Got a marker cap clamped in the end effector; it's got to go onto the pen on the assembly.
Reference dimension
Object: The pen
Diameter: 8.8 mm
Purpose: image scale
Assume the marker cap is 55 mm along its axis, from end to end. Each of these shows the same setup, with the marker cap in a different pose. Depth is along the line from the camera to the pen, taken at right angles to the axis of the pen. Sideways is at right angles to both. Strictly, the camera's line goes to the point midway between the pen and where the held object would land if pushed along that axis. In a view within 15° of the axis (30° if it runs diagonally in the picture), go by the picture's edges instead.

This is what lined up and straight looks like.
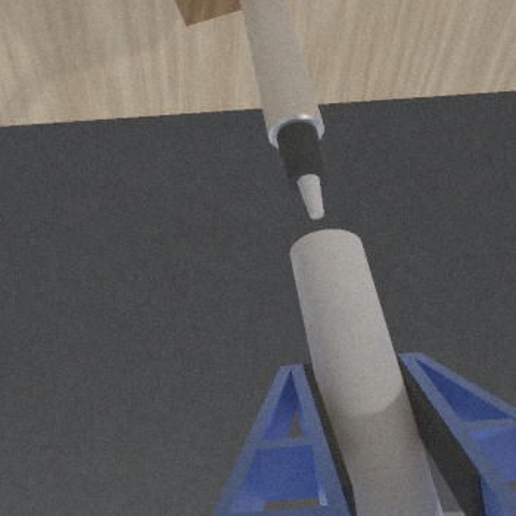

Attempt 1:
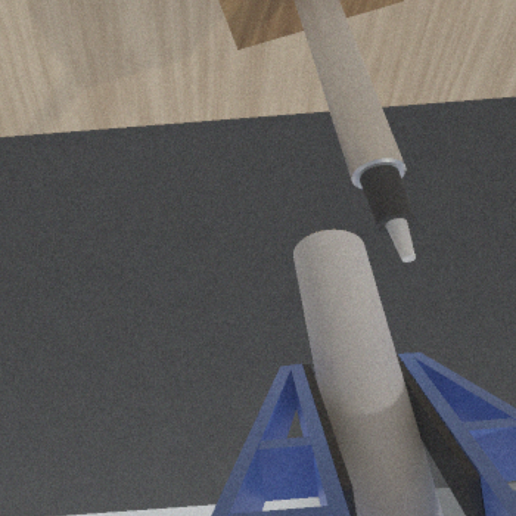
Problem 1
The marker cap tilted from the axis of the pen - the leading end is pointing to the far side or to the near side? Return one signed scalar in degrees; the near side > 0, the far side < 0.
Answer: -6
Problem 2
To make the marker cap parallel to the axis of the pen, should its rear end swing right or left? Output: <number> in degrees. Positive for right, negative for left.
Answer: 1
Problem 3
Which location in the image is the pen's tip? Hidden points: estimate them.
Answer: (408, 258)
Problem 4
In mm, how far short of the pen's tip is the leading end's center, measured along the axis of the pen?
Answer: 2.9 mm

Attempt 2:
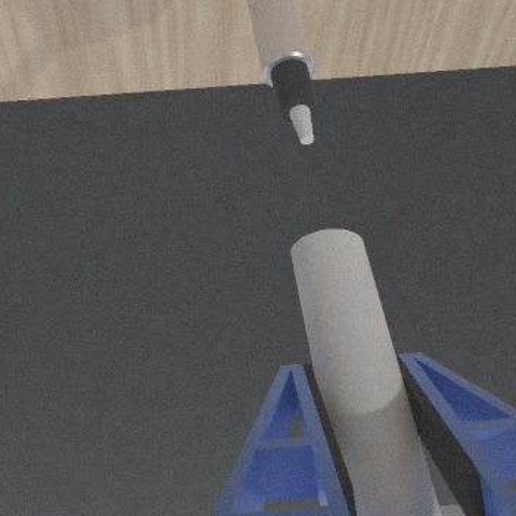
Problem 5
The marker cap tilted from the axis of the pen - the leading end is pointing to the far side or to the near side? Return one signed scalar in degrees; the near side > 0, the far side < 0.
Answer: 3
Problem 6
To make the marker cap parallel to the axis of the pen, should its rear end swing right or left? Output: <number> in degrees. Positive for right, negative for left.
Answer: 1
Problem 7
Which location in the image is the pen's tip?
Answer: (307, 140)
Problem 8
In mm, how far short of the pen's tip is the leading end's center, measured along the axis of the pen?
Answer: 23.7 mm
